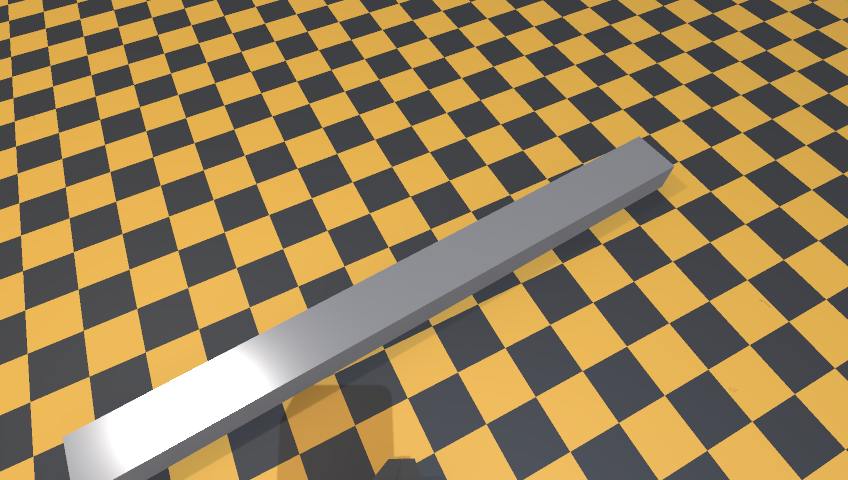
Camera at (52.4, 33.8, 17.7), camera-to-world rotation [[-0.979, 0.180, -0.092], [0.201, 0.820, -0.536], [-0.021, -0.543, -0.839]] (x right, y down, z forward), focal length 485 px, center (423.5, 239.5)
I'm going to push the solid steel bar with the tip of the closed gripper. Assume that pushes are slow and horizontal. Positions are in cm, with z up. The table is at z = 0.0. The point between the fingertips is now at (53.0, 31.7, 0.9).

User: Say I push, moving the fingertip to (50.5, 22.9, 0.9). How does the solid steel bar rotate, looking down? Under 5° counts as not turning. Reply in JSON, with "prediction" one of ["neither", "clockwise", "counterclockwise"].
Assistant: {"prediction": "neither"}

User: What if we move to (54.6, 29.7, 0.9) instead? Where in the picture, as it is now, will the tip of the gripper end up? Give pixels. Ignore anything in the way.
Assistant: (345, 424)
